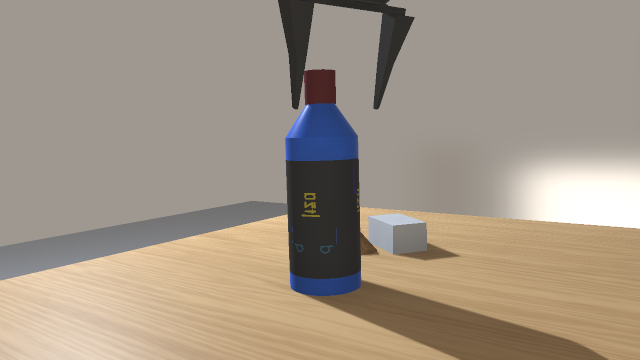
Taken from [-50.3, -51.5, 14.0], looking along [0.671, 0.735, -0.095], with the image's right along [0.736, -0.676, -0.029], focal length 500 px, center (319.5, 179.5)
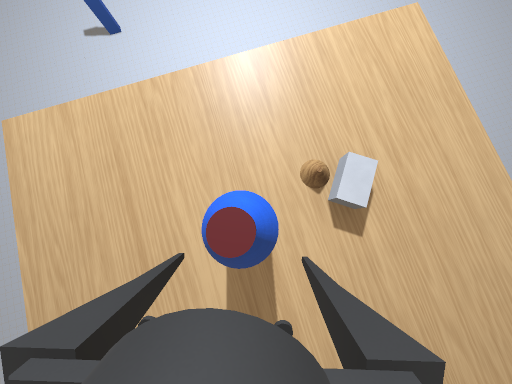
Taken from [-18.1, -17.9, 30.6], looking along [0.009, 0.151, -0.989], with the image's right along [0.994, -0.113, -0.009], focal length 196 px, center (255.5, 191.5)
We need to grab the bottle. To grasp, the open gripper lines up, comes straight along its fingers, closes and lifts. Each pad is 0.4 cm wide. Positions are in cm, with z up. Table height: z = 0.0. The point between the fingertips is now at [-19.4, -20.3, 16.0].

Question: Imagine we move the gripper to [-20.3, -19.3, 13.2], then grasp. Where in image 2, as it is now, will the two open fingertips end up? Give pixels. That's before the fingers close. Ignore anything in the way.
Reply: [186, 239] and [283, 241]

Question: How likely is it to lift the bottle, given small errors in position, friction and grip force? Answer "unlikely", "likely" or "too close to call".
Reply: likely
